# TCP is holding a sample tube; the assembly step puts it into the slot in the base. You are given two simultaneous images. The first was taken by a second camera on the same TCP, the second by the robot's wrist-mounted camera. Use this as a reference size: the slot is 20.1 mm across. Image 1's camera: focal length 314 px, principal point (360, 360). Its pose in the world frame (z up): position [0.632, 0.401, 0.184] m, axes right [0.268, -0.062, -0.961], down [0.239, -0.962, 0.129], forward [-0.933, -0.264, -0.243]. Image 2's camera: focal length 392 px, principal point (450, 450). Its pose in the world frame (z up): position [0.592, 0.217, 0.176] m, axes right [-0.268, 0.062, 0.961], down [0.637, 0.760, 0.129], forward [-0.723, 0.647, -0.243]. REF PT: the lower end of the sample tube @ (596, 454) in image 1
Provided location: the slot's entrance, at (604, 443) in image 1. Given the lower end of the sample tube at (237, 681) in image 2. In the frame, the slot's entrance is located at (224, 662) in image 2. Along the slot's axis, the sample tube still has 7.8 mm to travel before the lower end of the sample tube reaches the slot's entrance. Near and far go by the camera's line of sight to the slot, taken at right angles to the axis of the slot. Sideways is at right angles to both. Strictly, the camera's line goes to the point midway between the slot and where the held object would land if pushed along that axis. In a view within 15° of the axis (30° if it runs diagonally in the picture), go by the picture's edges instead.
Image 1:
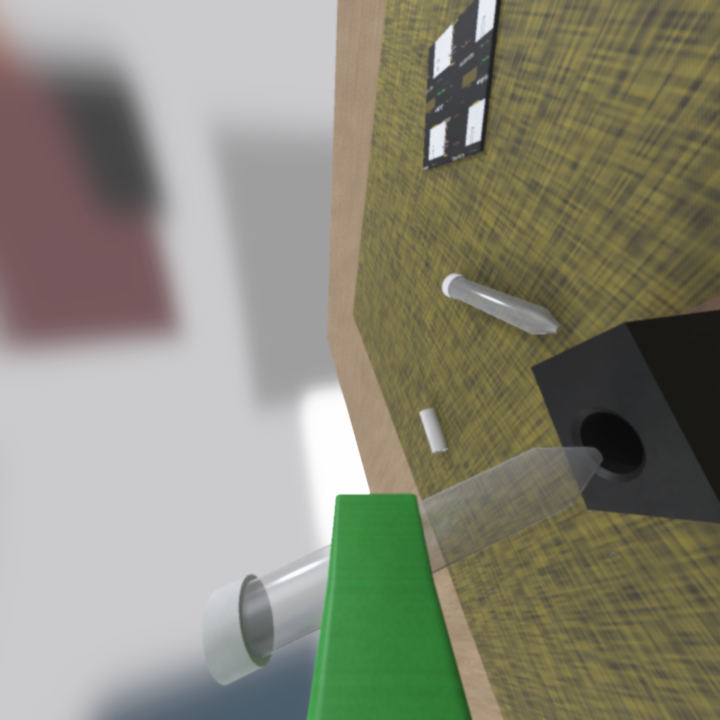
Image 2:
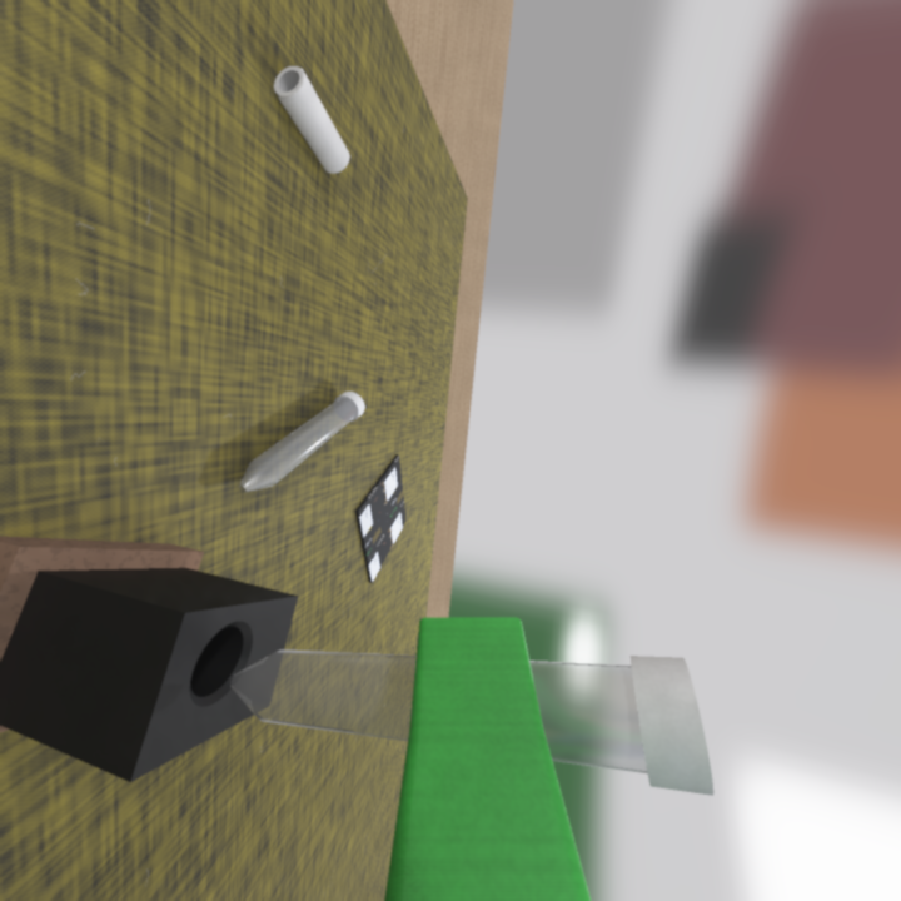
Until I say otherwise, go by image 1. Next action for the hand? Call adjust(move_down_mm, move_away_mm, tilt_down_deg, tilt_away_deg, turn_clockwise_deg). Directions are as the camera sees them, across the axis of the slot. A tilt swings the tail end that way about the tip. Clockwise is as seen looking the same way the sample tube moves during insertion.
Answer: adjust(-2.4, 2.7, -10, -15, 0)
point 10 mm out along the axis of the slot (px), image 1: (579, 449)
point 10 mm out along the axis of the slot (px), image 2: (251, 670)
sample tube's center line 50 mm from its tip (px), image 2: (378, 693)
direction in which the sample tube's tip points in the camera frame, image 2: [-0.92, 0.15, 0.37]
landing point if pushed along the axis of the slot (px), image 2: (216, 674)
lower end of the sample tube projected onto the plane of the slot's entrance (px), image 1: (615, 449)

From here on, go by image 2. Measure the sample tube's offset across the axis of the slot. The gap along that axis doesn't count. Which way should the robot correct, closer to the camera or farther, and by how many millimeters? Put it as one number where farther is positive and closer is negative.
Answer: +1 mm

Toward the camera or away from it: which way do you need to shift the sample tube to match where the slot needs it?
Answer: Away
